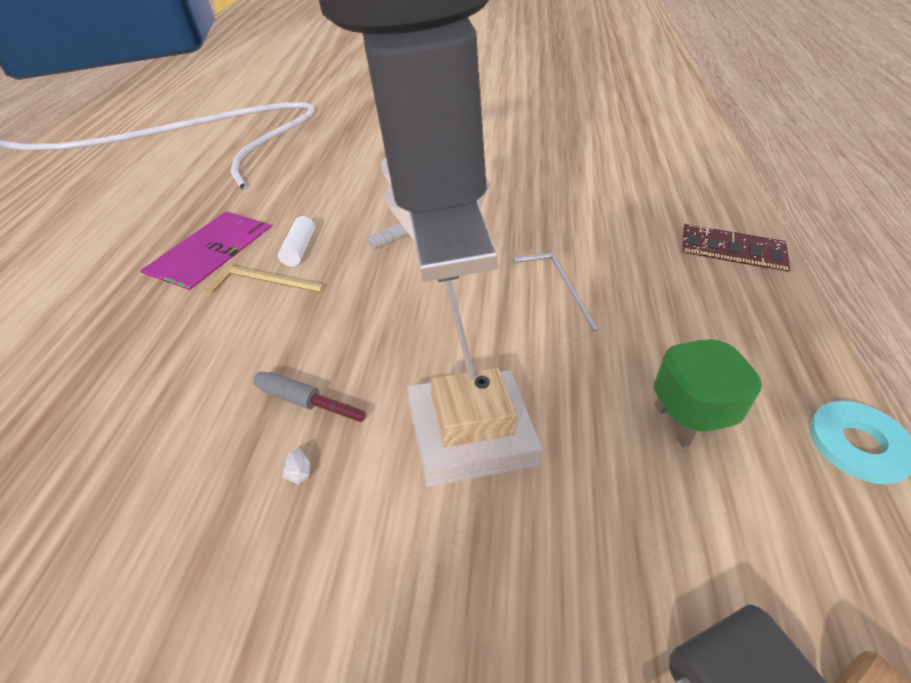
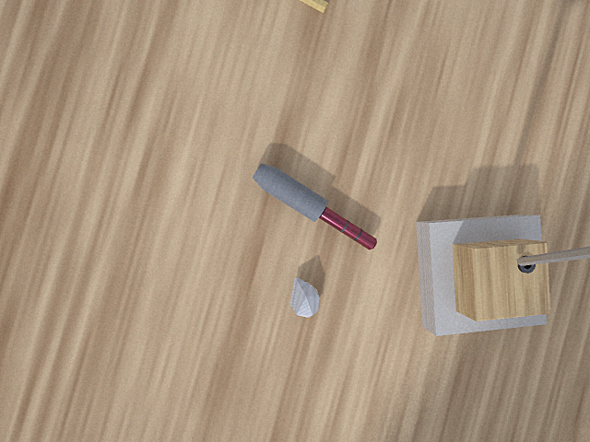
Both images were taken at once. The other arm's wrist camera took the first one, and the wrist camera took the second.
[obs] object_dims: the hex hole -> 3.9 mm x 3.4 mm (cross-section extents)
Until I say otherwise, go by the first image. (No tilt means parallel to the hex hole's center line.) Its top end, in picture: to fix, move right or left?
right

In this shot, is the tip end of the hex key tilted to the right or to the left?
It's tilted to the right.

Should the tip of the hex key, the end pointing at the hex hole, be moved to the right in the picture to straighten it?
No

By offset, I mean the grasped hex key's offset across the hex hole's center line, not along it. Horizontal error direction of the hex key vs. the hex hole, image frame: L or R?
L

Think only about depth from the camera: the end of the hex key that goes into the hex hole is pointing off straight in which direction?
Toward the camera

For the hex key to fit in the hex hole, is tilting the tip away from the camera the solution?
Yes

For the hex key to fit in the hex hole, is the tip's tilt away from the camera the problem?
No
